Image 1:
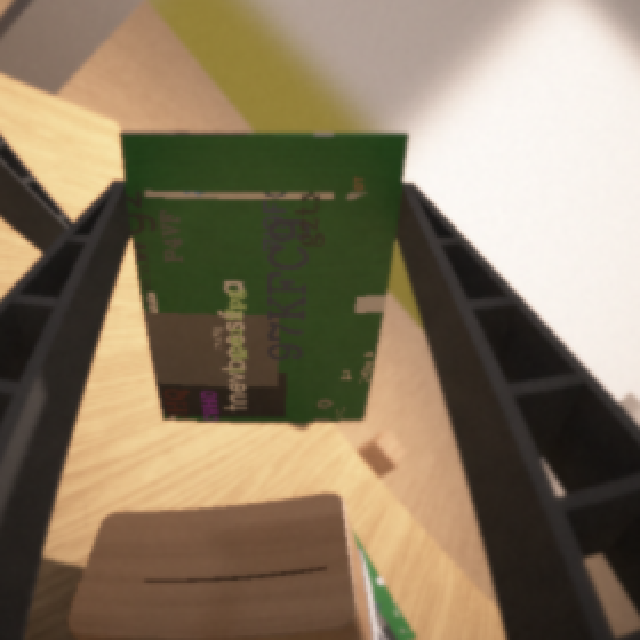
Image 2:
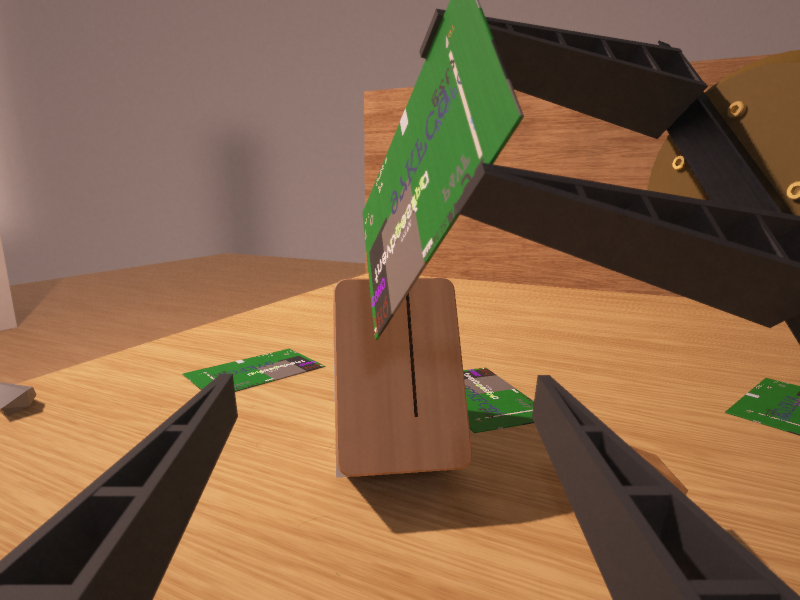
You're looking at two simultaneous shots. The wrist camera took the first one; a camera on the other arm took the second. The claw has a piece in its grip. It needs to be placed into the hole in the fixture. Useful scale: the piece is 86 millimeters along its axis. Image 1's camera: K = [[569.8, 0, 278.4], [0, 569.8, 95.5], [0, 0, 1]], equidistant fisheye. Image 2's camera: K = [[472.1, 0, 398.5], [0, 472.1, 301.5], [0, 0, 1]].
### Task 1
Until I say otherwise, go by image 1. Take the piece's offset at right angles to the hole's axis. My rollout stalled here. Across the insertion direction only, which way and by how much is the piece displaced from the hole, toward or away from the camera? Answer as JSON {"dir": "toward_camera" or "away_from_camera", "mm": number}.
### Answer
{"dir": "away_from_camera", "mm": 13.1}

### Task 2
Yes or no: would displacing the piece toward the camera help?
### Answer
Yes

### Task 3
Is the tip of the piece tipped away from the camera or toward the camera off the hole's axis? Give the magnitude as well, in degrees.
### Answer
away, 18°

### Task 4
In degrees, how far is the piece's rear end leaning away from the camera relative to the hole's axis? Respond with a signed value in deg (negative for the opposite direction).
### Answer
-18

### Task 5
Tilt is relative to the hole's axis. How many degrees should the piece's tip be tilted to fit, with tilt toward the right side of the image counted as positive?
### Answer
8°

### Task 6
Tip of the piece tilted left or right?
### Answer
Left

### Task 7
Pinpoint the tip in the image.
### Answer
(263, 423)

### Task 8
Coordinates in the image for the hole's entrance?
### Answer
(232, 578)

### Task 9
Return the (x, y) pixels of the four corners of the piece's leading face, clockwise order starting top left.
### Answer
(168, 418), (358, 419), (358, 421), (167, 421)

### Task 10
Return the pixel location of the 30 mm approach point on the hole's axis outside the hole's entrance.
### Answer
(201, 517)

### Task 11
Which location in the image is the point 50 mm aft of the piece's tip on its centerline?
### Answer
(263, 285)

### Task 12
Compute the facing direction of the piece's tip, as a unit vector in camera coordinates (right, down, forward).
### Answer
[-0.02, 0.93, 0.36]

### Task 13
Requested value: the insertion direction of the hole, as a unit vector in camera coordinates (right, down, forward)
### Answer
[0.22, 0.97, 0.11]

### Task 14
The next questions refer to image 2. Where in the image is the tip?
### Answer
(369, 271)

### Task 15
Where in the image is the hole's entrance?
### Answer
(411, 351)

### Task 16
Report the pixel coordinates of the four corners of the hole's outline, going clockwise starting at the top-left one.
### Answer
(405, 293), (409, 293), (417, 414), (414, 414)

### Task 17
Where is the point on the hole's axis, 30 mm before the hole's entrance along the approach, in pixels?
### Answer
(422, 333)

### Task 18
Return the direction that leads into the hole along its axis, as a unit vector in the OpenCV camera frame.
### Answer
[-0.11, 0.32, 0.94]

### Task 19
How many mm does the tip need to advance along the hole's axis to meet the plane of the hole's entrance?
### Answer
44.7 mm

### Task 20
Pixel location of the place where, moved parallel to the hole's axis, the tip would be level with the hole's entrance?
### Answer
(363, 310)

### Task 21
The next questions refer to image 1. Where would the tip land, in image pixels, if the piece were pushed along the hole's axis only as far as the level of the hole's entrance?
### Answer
(297, 523)

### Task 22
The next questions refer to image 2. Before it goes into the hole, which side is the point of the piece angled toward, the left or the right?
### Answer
It's angled toward the left.

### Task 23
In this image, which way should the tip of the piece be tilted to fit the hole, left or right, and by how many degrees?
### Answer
Right, 9 degrees

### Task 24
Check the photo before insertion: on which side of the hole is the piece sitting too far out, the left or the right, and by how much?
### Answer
The left, 25.4 mm

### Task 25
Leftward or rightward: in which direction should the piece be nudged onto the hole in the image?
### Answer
Rightward
